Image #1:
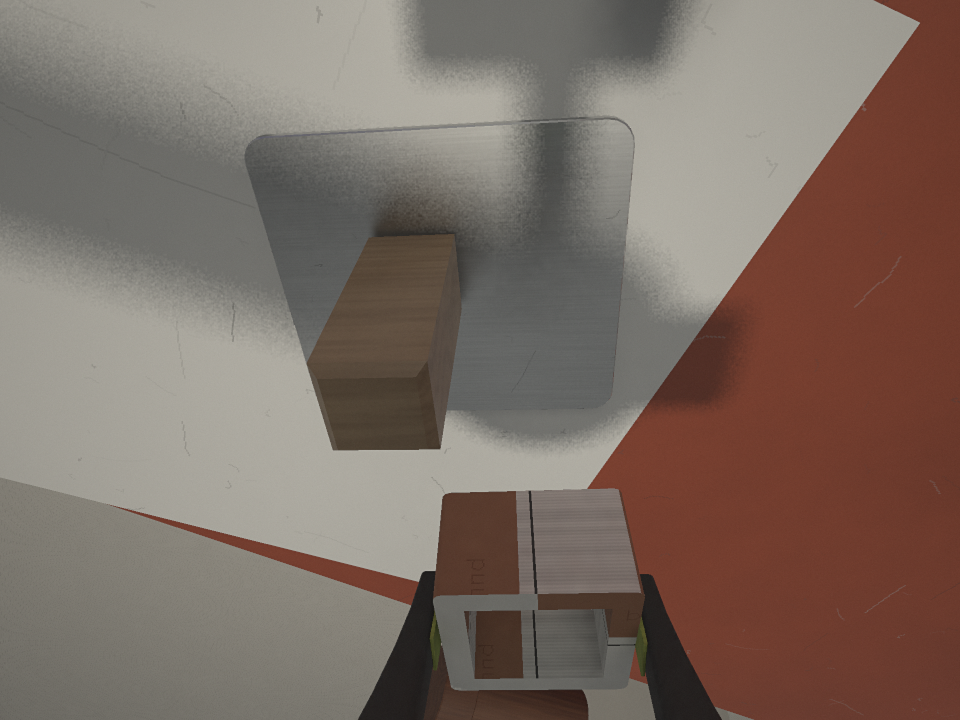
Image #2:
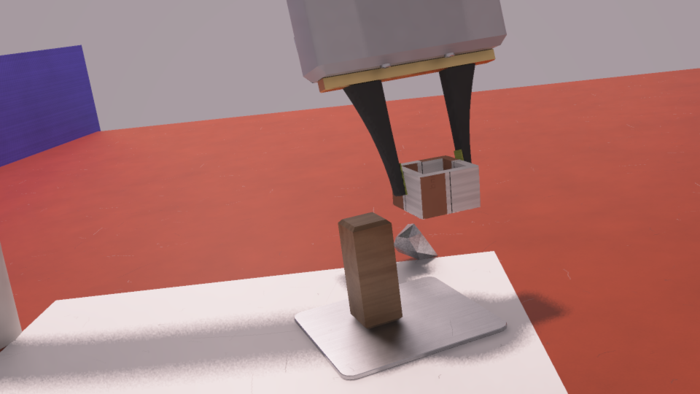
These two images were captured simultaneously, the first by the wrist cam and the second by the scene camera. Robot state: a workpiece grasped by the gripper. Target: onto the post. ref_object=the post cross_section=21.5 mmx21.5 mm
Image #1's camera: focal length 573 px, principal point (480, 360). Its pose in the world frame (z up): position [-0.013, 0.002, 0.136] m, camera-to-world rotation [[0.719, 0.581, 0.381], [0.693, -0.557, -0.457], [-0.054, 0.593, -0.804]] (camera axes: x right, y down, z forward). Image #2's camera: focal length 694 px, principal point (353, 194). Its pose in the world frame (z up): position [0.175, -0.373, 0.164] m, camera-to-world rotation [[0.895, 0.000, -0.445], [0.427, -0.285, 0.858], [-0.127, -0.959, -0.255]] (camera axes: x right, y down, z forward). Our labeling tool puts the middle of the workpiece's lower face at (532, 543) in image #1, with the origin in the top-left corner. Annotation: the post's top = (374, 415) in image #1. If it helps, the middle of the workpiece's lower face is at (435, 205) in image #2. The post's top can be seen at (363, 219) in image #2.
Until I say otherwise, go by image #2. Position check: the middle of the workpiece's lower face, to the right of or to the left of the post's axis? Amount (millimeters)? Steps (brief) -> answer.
Leading end at (435, 205), post at (363, 219)
Gap along the axis ≈ 7.0 mm
Pushed straight on, it lands at (437, 219)
Its miss has a component of 73.0 px to the right
Scale that way ≈ 1.97 px/mm
Offset = 73.0 / 1.97 = 37.1 mm
So: right, 37.1 mm
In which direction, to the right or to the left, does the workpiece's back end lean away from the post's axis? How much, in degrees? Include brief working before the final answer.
Leading end at (435, 205)
20 mm back along its center line: (433, 166)
If it were straight, that would be at (431, 166)
The difference has a component of 1.5 px to the right
At about 2.06 px/mm, that's 1.5 / 2.06 = 0.7 mm
Its back end leans asin(0.7 / 20) = 2° that way, so its leading end points to the left
So: right, 2°
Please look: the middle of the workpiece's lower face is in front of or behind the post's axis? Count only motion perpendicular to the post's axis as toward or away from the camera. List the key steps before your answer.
Image #2: leading end at (435, 205), post at (363, 219)
Image #1: leading end at (532, 543), post at (374, 415)
Let g be the gap along the axis, d the offset away from image #2's camera, and s the offset to the right in image #2
s ≈ 37.0 mm
In image #2 it looks 2.1 mm out along the axis: 0.96 g + 0.29 d - 0.02 s = 2.1
In image #1 it looks 15.9 mm out along the axis: 0.69 g - 0.72 d + 0.02 s = 15.9
Solving: g = 7.2 mm, d = -14.1 mm
So: in front
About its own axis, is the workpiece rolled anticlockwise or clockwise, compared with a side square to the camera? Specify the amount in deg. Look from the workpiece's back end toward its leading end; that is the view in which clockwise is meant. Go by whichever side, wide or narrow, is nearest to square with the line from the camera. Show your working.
Across its leading end, its midline runs from (406, 211) to (464, 199)
Square to the camera, that would run from (403, 207) to (469, 203)
So it's rolled about 28° anticlockwise
So: anticlockwise, 28°
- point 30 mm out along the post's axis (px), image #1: (331, 559)
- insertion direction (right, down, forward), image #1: [0.05, -0.59, 0.80]
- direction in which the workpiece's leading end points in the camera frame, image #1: [0.02, -0.60, 0.80]
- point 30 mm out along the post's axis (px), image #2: (356, 163)
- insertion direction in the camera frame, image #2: [0.13, 0.96, 0.26]
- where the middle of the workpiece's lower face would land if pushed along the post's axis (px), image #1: (531, 514)
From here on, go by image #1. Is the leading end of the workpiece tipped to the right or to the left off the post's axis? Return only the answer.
left
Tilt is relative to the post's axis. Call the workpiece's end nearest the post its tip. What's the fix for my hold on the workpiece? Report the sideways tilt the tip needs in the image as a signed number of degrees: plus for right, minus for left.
2°
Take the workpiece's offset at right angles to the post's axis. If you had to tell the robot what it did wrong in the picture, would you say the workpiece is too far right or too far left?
I'd say it's too far right.
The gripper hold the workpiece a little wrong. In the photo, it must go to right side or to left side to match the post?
Left side
